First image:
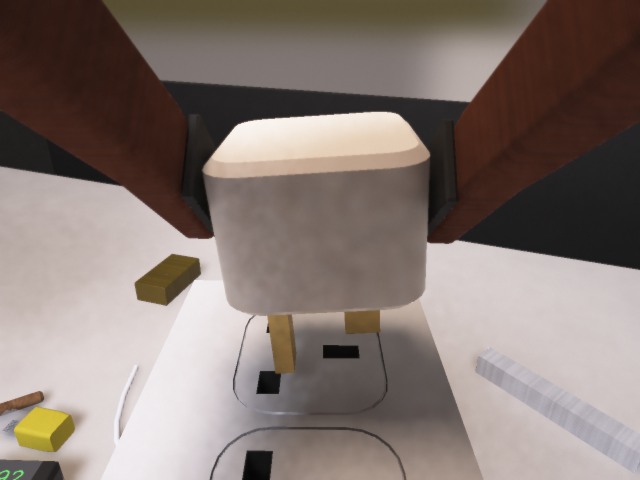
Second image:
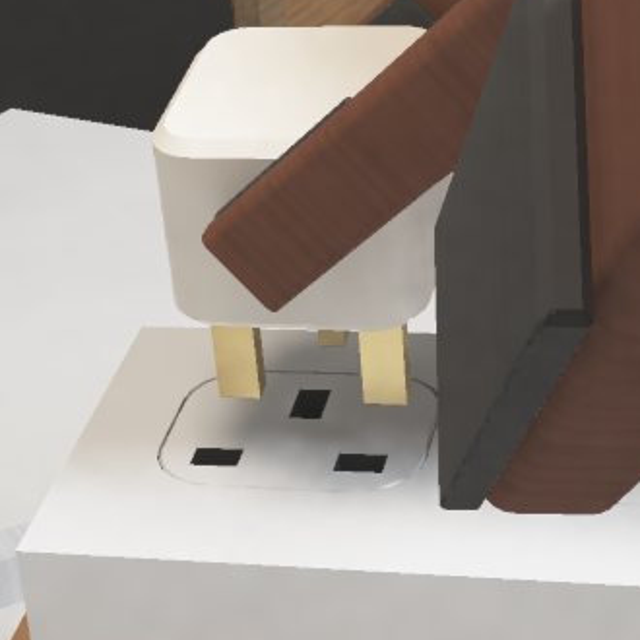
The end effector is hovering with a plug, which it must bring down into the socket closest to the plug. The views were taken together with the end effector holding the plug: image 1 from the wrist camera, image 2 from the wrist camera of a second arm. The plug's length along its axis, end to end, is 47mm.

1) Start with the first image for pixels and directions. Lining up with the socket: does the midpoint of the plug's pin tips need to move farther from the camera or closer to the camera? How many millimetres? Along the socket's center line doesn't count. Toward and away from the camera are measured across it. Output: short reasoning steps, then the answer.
The first image: bottom at (330, 330), socket at (311, 351)
The second image: bottom at (327, 360), socket at (300, 428)
Let g be the gap along the axis, d the offset away from the first image's camera, and s the offset to the right in the first image
s ≈ 4.6 mm
In the first image it looks 4.7 mm out along the axis: 0.77 g + 0.63 d - 0.02 s = 4.7
In the second image it looks 4.9 mm across the axis (right is positive): -0.97 d + 0.25 s = 4.9
Solving: g = 9.4 mm, d = -3.9 mm
So: Farther, 3.9 mm
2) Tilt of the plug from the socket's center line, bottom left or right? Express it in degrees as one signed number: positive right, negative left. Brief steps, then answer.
Bottom at (330, 330)
30 mm back along its center line: (321, 213)
If it were straight, that would be at (333, 212)
The difference has a component of 12.2 px left
At about 4.84 px/mm, that's 12.2 / 4.84 = 2.5 mm
Its back end leans asin(2.5 / 30) = 5° that way, so its bottom points right
So: 5
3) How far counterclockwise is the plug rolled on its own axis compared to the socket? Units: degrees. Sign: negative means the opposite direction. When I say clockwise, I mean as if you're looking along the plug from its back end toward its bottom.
-1
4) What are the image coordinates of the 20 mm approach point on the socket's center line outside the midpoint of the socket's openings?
(311, 283)
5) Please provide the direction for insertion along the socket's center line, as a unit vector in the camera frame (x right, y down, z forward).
[-0.01, 0.90, 0.44]
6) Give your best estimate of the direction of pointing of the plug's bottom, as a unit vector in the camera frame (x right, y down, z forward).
[0.07, 0.90, 0.44]
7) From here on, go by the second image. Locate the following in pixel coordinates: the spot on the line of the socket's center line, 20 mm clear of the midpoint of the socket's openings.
(290, 311)
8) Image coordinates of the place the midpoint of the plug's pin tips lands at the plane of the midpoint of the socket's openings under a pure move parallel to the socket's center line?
(331, 414)
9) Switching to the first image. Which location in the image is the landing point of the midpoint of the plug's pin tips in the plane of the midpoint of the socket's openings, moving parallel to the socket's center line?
(329, 362)
